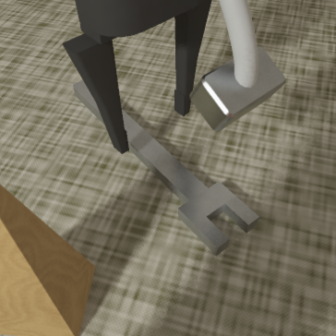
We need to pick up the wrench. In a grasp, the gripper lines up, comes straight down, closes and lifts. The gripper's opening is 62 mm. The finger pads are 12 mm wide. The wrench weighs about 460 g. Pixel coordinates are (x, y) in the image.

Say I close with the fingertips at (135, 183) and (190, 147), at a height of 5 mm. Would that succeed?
Yes.
